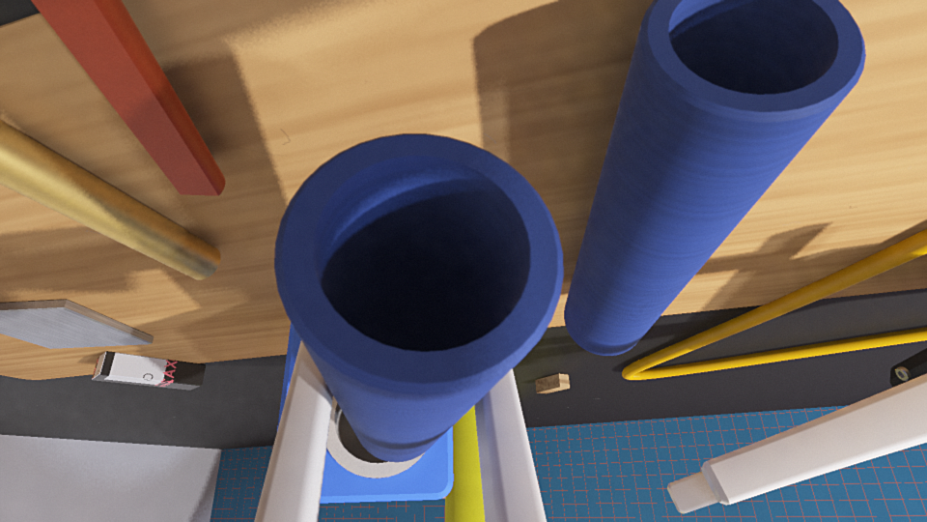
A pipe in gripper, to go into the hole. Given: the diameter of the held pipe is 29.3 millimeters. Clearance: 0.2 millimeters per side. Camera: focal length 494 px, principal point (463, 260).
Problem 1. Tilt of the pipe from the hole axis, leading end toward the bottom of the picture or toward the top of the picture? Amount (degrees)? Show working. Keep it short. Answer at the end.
Leading end at (398, 414)
50 mm back along its center line: (403, 386)
If it were straight, that would be at (403, 385)
The difference has a component of 0.2 px toward the bottom of the picture
At about 4.26 px/mm, that's 0.2 / 4.26 = 0.0 mm
Its back end leans asin(0.0 / 50) = 0° that way
Final answer: 0 deg
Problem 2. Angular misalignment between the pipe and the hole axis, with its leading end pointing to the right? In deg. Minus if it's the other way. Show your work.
Leading end at (398, 414)
50 mm back along its center line: (403, 386)
If it were straight, that would be at (403, 385)
The difference has a component of 0.1 px to the left
At about 4.22 px/mm, that's 0.1 / 4.22 = 0.0 mm
Its back end leans asin(0.0 / 50) = 0° that way
Final answer: 0
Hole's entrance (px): (380, 415)
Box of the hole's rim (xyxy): [334, 371, 424, 462]
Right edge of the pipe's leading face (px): (443, 415)
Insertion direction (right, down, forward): [-0.14, 0.42, 0.90]
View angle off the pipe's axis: 7 deg
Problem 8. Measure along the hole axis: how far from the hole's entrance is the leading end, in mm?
Hard to tell when looking along the axis: roughly 0 to 9 mm. A side view would help.
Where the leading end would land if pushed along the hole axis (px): (398, 415)
